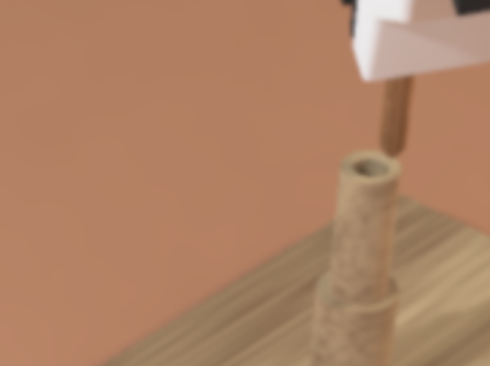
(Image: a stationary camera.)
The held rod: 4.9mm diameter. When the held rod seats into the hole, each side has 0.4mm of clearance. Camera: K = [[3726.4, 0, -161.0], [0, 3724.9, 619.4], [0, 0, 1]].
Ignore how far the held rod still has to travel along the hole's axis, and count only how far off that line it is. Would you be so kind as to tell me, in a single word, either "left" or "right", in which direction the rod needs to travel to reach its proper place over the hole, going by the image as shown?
left

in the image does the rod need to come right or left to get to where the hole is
left

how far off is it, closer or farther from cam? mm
farther, 1.4 mm

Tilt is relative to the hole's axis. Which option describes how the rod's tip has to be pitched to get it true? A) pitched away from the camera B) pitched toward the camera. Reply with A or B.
B
